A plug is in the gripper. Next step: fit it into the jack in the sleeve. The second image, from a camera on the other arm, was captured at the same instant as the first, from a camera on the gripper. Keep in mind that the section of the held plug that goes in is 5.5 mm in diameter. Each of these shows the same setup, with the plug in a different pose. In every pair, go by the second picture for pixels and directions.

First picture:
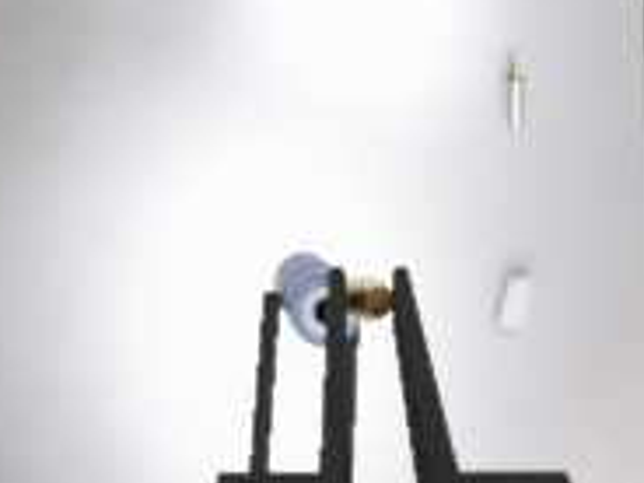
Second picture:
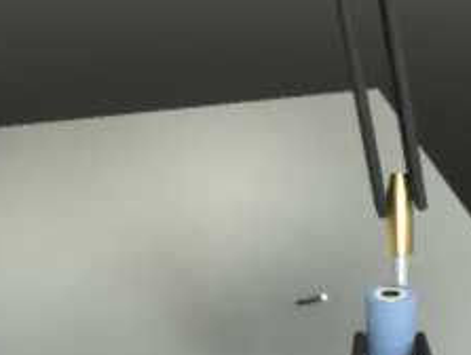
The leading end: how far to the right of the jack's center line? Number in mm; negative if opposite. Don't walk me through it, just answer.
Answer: 3.3

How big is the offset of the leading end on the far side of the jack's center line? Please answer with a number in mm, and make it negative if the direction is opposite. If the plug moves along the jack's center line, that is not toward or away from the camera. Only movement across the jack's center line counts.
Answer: 4.1

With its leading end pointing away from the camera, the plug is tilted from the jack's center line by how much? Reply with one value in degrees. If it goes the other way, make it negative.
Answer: -10

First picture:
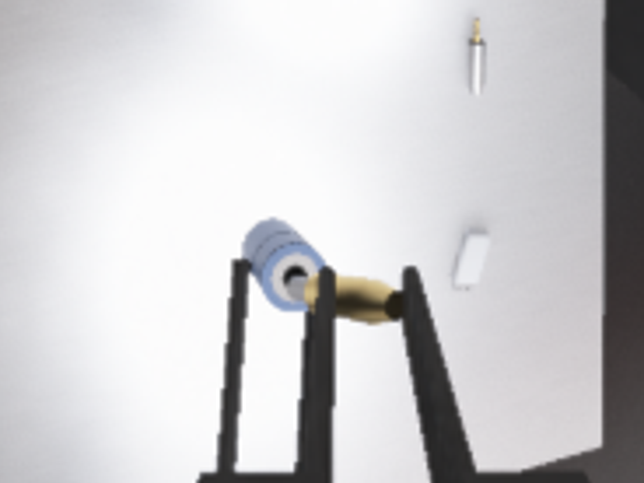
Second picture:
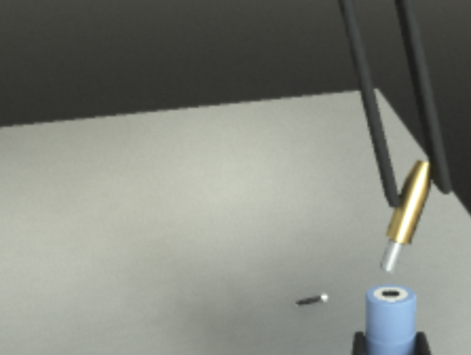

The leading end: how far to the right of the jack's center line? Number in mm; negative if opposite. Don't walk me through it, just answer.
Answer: -1.4

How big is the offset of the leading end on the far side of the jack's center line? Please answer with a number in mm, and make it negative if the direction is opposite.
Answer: -0.5

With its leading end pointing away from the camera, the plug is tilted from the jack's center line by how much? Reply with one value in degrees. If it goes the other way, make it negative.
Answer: -10

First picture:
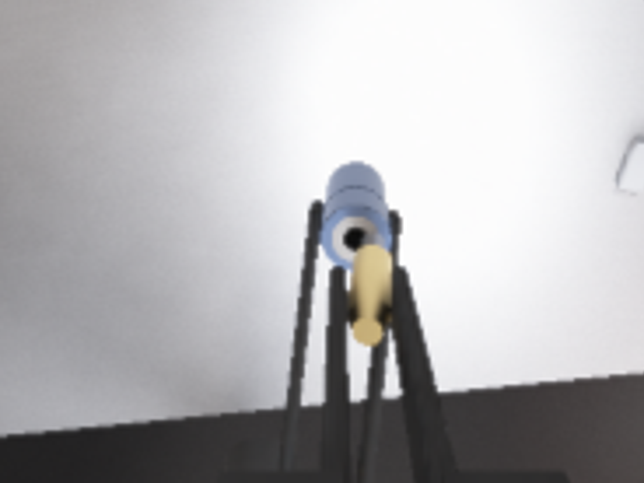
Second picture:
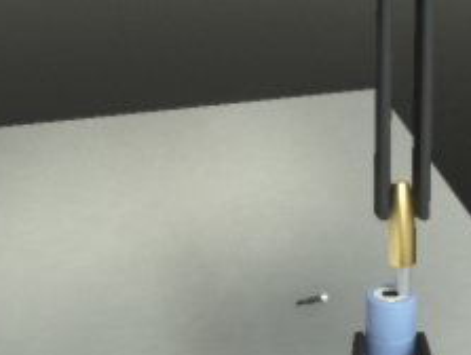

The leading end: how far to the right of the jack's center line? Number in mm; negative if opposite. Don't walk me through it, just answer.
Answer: 4.3

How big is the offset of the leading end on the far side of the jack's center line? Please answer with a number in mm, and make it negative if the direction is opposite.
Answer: 0.4

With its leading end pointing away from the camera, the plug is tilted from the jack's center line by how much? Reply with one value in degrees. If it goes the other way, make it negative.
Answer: 5

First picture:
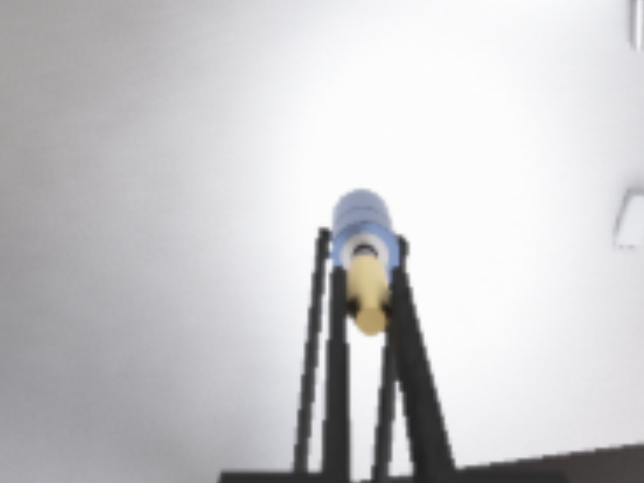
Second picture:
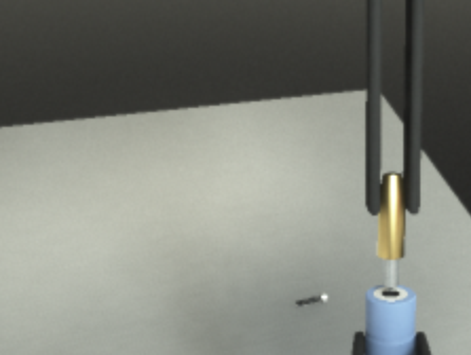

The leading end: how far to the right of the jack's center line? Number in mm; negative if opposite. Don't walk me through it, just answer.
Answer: 0.0

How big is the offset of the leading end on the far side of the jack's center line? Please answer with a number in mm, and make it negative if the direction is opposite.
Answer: 0.0

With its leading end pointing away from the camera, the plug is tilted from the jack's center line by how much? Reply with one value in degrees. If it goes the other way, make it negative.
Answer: 0

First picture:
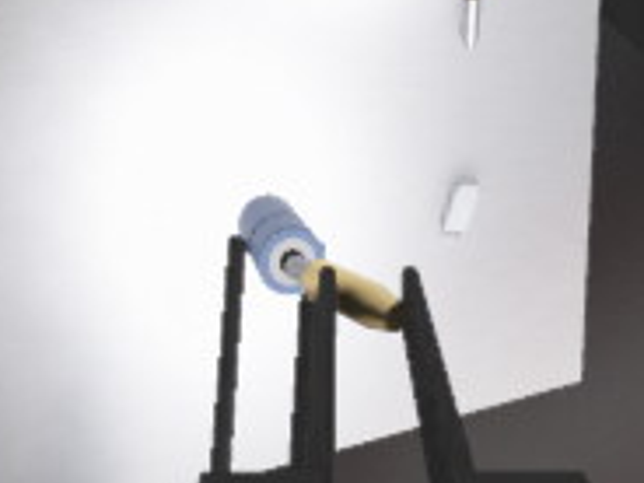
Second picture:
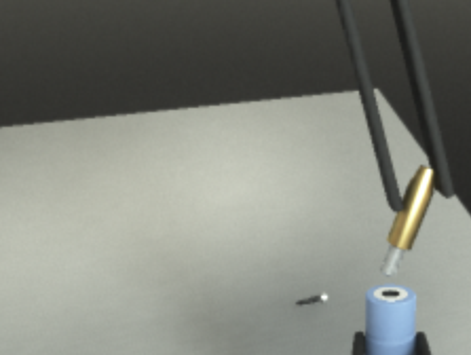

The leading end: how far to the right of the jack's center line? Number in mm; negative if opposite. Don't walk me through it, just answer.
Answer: -1.2

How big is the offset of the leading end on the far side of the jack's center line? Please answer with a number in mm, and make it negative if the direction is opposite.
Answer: 1.0

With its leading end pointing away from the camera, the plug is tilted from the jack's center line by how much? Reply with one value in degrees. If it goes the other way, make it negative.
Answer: -3

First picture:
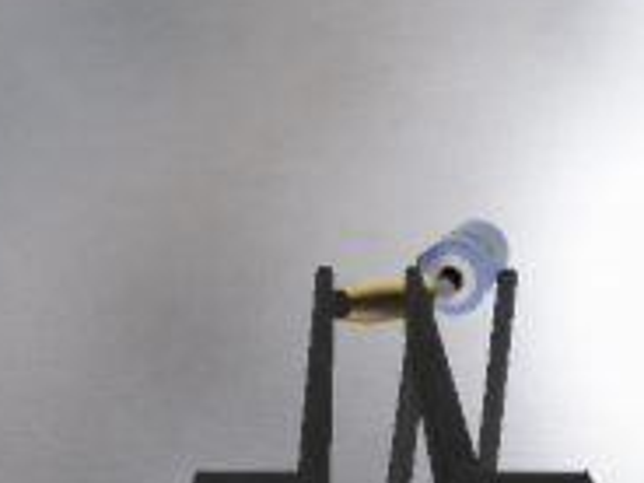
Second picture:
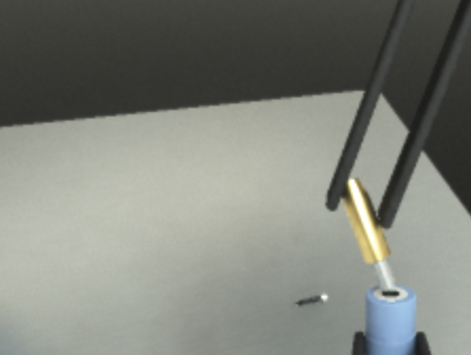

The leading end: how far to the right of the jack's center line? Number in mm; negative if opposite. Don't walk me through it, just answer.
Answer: -0.3

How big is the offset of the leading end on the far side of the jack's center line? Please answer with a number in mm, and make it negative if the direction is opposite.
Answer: -2.0

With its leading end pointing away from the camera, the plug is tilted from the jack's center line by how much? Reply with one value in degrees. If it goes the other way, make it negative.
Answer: -4
